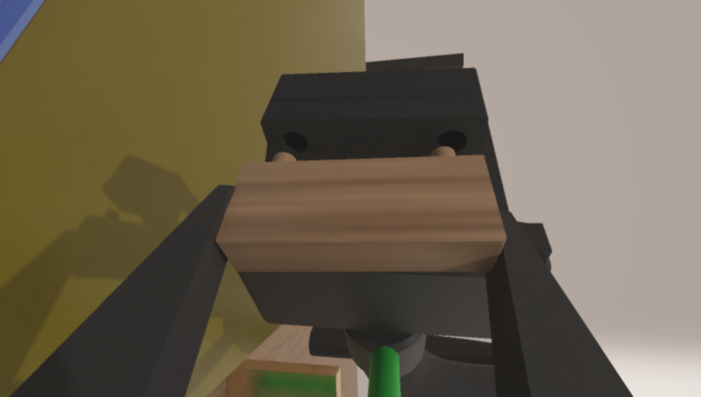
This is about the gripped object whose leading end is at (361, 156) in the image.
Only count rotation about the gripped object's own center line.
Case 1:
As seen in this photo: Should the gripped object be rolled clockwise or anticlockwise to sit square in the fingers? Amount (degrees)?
Clockwise, 6°

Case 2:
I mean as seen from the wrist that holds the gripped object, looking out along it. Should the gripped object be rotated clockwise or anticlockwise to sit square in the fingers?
Clockwise
